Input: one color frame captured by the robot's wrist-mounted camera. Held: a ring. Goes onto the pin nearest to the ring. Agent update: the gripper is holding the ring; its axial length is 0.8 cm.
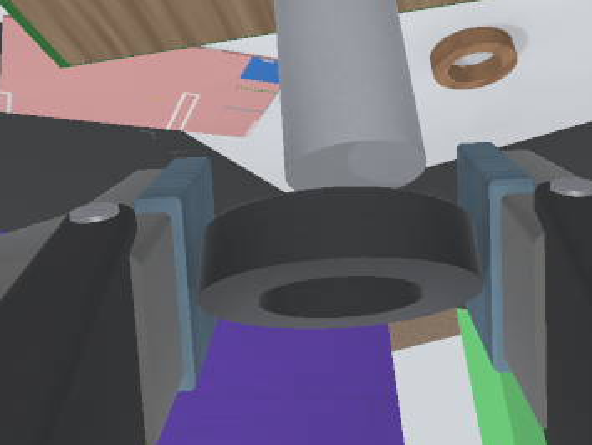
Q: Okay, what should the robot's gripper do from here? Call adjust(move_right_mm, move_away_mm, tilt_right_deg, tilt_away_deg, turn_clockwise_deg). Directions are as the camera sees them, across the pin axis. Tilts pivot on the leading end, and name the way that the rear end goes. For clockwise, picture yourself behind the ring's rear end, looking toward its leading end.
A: adjust(3.5, 1.9, 3, 0, 0)
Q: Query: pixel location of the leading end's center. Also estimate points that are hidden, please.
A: (338,237)
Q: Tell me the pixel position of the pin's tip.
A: (356,172)
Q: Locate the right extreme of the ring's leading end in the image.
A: (471,228)
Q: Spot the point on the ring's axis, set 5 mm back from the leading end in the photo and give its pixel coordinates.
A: (340,276)
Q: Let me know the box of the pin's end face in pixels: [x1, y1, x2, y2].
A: [285, 140, 426, 199]
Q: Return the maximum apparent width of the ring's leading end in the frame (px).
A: 272 px
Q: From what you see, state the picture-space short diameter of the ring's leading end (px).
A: 88 px
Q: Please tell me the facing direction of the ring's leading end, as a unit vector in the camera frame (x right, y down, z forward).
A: [-0.05, -0.84, 0.54]
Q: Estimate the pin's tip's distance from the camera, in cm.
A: 9.1 cm
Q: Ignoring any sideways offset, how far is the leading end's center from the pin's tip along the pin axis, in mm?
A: 9.6 mm
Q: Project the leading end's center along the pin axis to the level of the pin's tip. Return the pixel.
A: (331,169)
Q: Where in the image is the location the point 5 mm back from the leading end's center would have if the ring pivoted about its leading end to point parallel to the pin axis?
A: (342,276)
